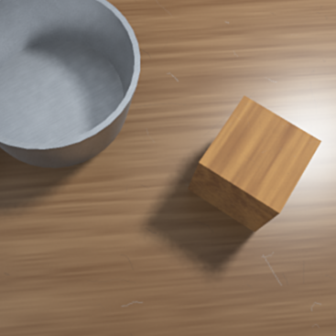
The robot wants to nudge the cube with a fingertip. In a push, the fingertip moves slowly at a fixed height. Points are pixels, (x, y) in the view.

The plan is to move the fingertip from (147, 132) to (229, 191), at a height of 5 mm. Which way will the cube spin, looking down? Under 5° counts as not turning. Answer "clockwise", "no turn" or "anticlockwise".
anticlockwise
